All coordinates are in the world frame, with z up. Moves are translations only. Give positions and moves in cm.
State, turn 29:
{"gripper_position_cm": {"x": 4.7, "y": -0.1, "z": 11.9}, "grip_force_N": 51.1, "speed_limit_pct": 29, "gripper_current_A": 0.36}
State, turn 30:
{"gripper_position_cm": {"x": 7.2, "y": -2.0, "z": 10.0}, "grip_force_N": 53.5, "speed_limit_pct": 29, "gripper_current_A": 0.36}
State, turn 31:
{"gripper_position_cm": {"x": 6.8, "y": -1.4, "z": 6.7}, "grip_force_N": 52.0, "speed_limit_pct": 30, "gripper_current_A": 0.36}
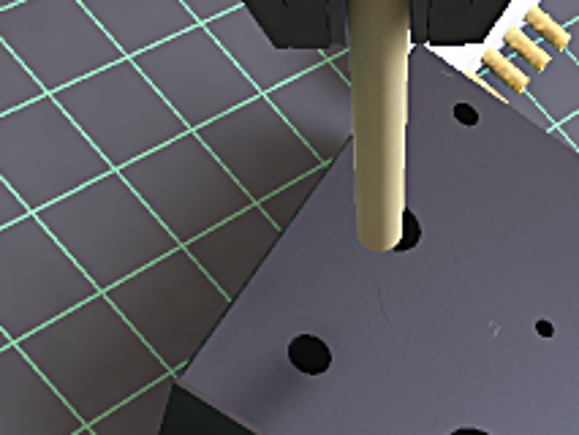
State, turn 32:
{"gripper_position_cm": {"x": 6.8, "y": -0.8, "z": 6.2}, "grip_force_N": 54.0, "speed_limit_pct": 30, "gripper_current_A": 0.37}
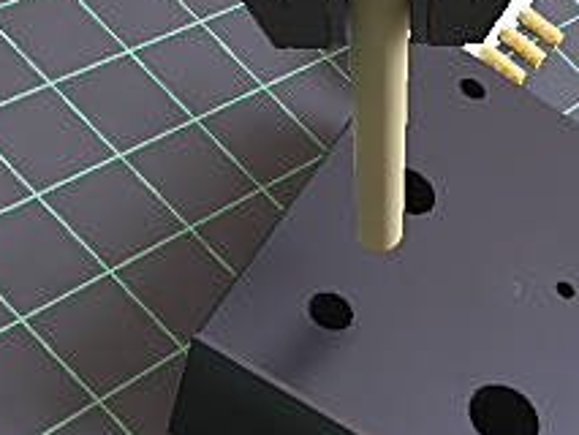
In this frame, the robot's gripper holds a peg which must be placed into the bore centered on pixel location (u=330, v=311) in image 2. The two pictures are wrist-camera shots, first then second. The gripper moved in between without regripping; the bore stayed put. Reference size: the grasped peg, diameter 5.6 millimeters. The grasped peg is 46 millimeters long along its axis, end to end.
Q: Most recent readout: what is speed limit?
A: 30%
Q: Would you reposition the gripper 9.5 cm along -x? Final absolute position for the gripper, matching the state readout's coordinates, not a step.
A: {"x": -2.7, "y": -0.8, "z": 6.2}
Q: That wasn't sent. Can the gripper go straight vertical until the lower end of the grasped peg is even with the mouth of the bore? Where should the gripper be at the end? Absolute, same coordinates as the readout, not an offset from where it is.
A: {"x": 6.8, "y": -0.8, "z": 5.4}
